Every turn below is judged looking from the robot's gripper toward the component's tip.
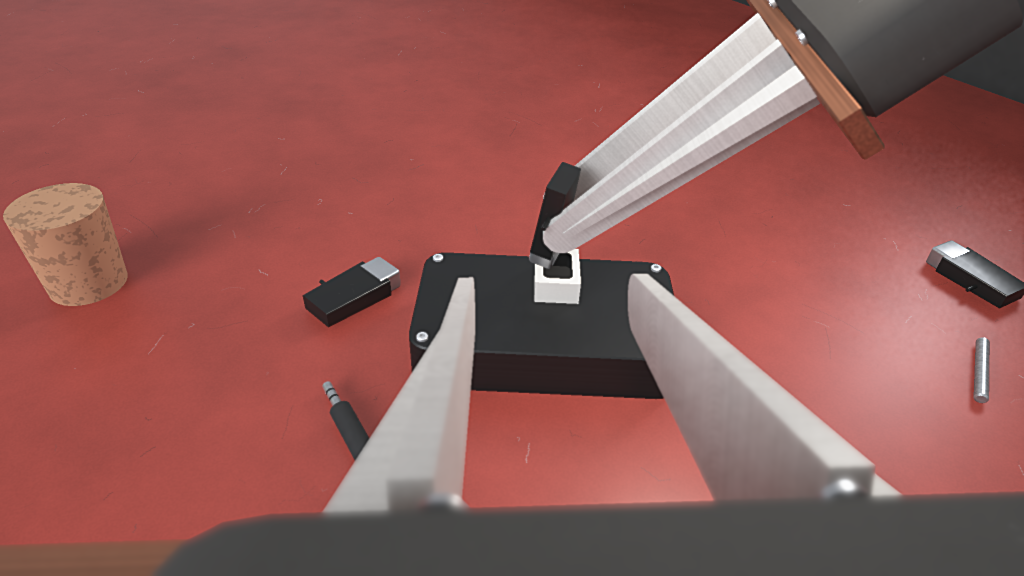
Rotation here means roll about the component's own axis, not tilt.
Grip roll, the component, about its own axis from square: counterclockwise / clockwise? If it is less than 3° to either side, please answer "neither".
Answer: clockwise
